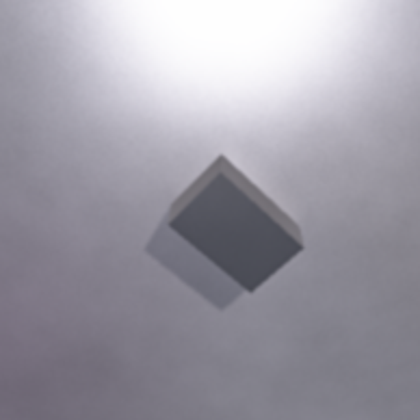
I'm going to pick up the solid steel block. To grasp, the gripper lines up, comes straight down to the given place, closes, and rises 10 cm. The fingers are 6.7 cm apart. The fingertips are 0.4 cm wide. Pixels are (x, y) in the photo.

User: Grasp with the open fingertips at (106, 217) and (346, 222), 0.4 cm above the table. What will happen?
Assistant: It's held firmly, and lifts cleanly.
